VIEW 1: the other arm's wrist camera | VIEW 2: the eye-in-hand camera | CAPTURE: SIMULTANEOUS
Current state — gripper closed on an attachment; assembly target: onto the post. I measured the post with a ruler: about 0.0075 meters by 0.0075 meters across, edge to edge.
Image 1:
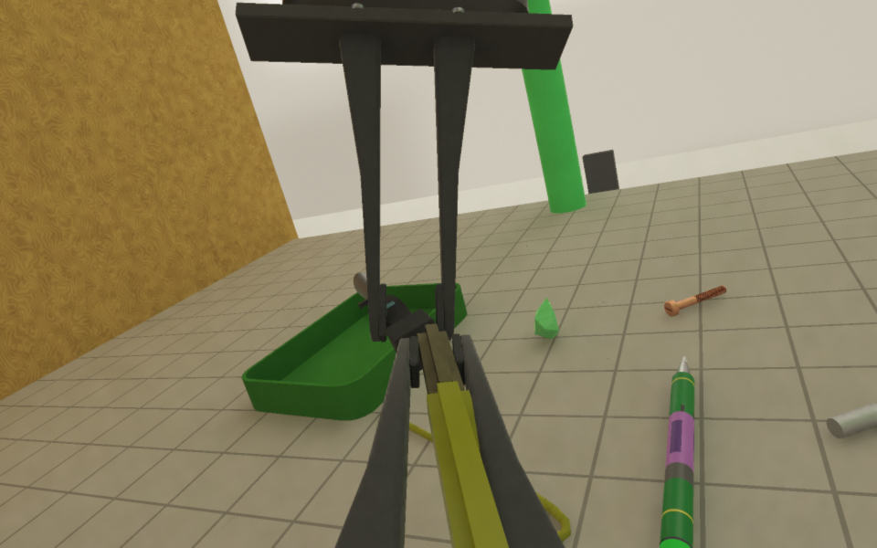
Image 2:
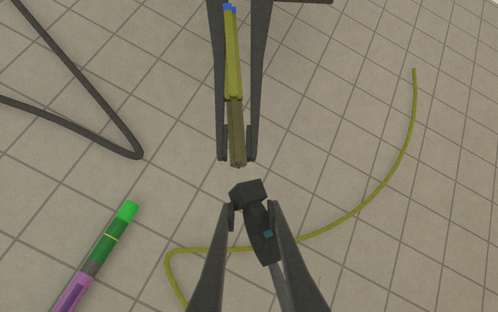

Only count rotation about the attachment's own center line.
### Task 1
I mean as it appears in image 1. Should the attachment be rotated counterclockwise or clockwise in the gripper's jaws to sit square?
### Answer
Clockwise

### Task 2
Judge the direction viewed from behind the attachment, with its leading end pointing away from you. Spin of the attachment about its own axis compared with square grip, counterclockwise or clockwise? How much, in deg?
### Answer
Clockwise, 25°

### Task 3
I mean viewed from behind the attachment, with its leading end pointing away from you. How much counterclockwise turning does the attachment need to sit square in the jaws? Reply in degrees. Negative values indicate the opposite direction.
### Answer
25

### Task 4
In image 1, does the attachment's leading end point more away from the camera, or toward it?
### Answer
Toward
